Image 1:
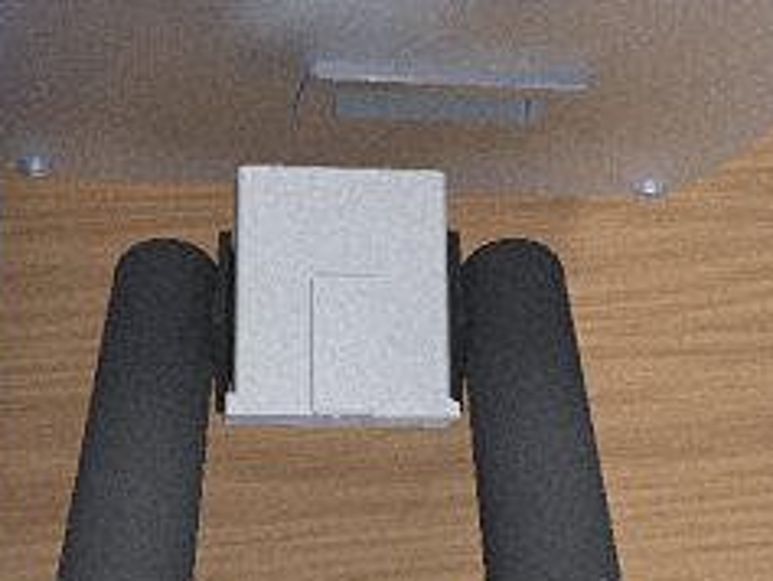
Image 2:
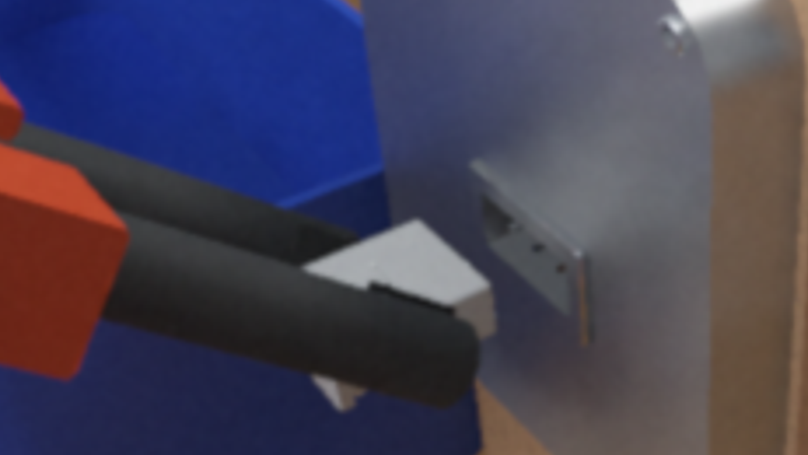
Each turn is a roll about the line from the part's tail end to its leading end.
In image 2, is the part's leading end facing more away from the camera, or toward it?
Away
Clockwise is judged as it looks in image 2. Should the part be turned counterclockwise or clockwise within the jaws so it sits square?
Counterclockwise
